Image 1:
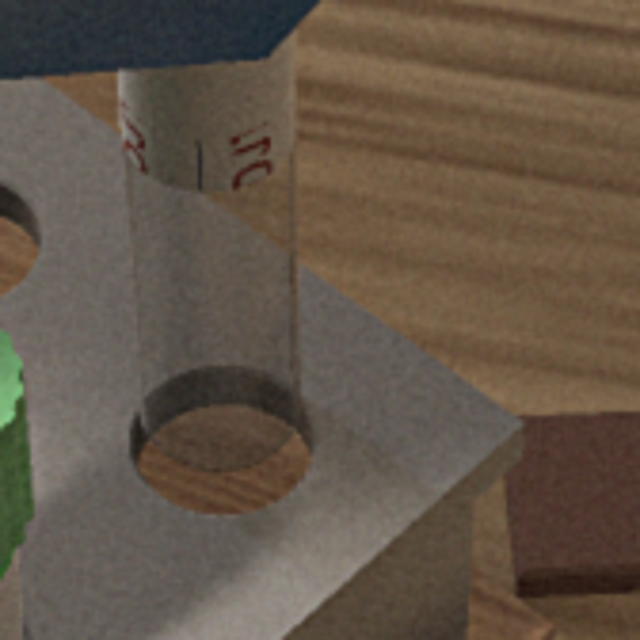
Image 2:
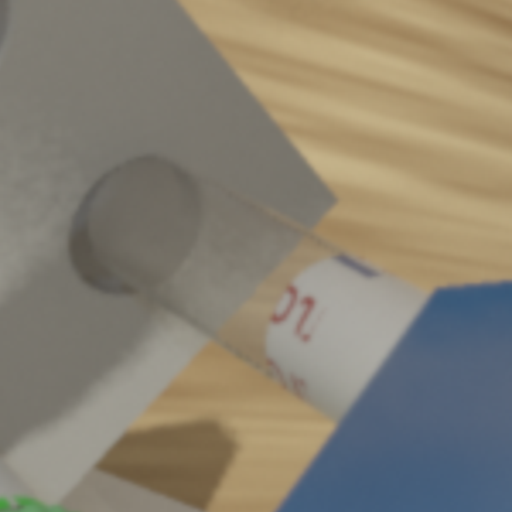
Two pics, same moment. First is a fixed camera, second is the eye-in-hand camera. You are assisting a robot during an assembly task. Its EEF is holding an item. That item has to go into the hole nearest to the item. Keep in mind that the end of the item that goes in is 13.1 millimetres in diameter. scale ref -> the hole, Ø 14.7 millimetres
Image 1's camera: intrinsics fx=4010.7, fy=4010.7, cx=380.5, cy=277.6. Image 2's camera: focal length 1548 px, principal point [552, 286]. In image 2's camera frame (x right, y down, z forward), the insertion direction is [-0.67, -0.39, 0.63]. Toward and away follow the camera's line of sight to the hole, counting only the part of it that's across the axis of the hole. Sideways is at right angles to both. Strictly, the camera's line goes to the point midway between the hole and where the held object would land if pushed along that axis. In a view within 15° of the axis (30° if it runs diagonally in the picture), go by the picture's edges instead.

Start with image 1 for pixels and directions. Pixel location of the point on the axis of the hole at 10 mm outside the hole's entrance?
[222, 362]
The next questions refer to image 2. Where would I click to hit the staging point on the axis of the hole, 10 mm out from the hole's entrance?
[192, 268]
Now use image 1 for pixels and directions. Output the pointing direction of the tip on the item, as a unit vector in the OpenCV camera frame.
[0.00, 0.69, 0.72]
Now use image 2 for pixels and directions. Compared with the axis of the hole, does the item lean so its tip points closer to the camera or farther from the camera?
farther
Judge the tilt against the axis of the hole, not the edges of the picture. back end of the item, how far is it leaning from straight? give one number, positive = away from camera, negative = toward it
-3°
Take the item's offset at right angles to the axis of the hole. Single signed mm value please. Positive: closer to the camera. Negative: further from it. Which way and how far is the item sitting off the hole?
1
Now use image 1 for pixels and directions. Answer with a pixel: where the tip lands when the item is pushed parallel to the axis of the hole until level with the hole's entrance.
[220, 421]
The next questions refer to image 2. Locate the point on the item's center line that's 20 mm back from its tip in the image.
[252, 280]
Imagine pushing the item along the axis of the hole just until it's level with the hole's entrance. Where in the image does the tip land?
[140, 212]
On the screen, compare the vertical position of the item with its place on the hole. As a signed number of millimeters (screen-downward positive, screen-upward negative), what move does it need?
+1 mm
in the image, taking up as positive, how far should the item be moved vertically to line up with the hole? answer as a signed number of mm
-1 mm
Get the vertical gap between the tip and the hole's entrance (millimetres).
1
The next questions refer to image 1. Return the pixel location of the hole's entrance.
[224, 439]
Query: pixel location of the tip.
[220, 416]
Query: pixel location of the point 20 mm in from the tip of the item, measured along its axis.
[213, 245]
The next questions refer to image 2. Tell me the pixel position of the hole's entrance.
[140, 230]
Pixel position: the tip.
[142, 215]
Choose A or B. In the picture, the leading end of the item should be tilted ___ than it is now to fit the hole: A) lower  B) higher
B
